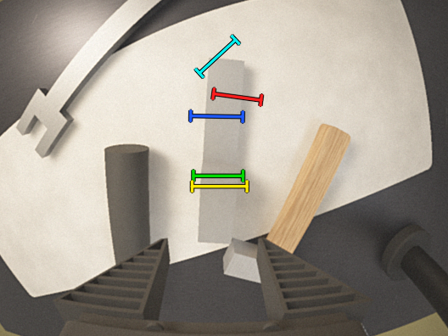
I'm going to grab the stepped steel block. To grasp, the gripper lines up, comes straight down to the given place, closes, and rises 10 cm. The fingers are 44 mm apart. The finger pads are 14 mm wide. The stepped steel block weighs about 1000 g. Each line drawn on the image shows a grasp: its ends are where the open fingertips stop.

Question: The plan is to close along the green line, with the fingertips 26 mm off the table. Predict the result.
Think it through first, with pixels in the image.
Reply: Open fingertips: (193, 175) and (243, 175)
Way in: clear.
The fingers overlap it by 17 mm from their tips.
Width at the pads: 31 mm
Once gripped, the pads press on it head-on.
Weight: about 1000 g
Center of mass: (218, 172), 0 mm horizontally from the middle of where it's gripped
The pads can hold that.
Answer: It's held firmly, and lifts cleanly.
